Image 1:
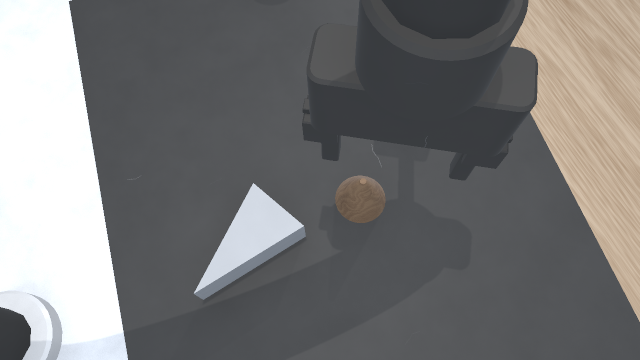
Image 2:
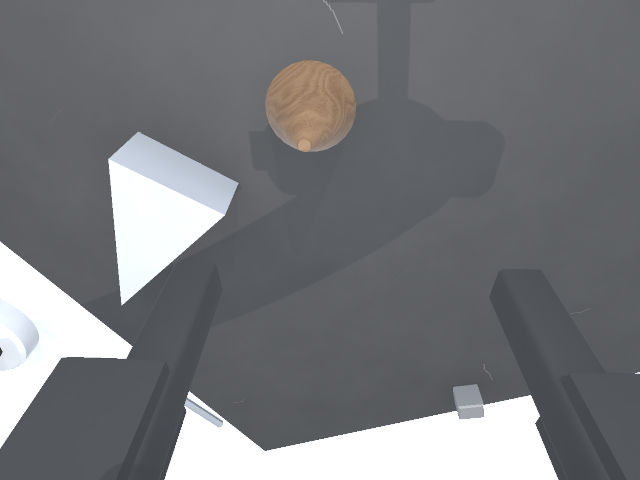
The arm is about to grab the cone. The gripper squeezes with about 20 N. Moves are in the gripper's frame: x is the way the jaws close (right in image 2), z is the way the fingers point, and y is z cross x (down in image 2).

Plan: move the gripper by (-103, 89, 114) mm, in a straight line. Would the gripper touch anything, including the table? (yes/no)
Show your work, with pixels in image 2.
Path of the gripper's tip: (355, 281) to (193, 257)
Height above the table: 125 mm to 11 mm
After 138 mm, a finger hits the triangular block at (139, 251).
Answer: yes

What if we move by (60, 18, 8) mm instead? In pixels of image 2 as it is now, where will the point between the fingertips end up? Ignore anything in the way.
(527, 308)

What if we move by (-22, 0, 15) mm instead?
(289, 248)

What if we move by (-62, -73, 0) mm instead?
(55, 1)

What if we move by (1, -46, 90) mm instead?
(356, 53)
